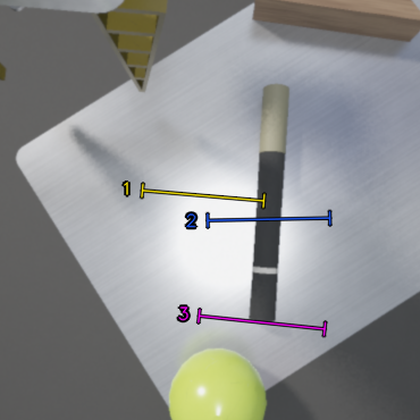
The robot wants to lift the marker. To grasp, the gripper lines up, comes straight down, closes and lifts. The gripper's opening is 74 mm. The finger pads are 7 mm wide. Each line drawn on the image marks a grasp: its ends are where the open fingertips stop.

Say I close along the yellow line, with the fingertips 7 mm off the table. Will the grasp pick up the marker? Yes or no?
No
